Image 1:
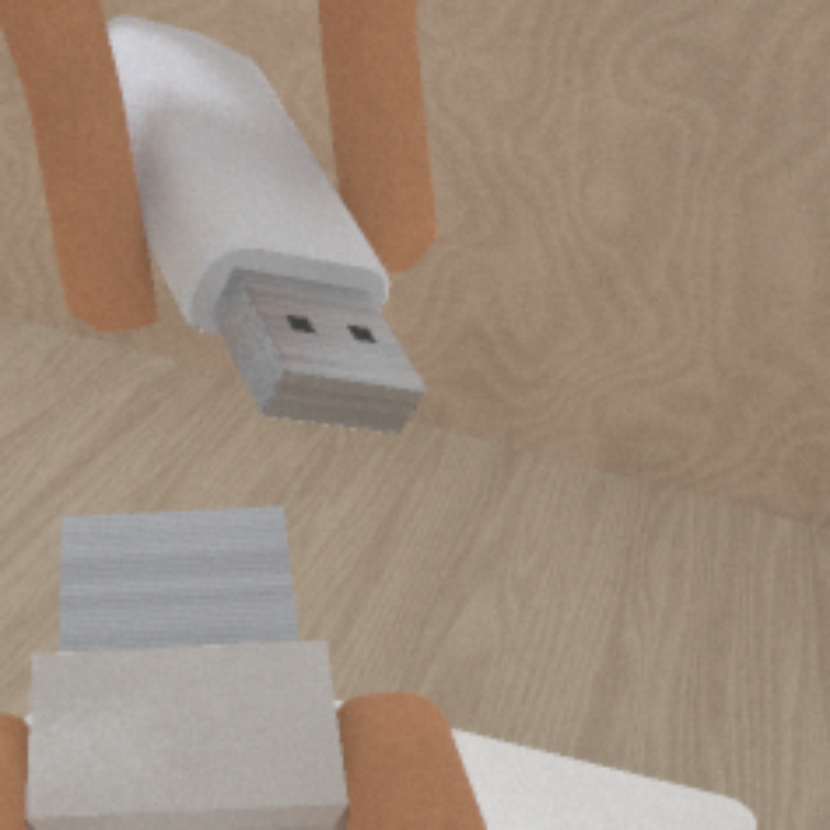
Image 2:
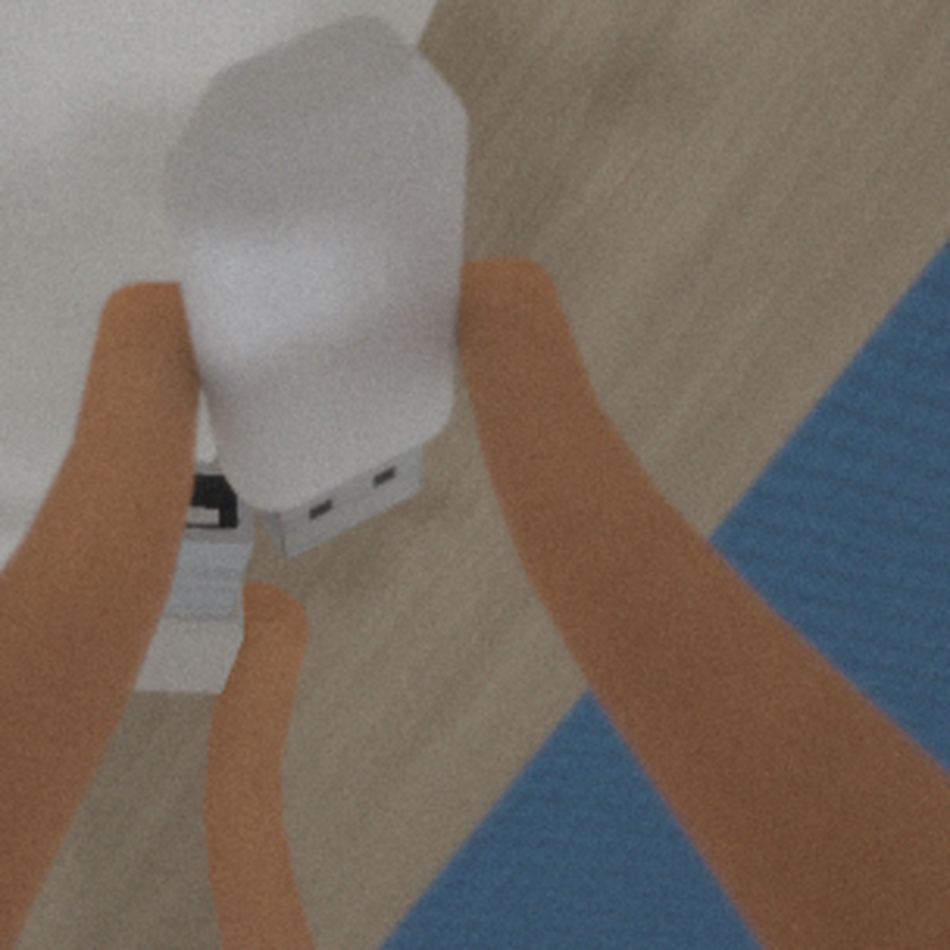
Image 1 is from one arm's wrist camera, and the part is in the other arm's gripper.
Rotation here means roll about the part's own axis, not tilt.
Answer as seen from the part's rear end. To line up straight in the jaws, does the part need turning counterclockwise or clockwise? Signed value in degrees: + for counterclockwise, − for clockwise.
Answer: -25

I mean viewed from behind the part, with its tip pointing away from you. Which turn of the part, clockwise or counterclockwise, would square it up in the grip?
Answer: clockwise

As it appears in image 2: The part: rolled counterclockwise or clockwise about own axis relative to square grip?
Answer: counterclockwise

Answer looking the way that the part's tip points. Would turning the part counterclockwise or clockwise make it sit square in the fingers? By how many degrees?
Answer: clockwise, 25 deg
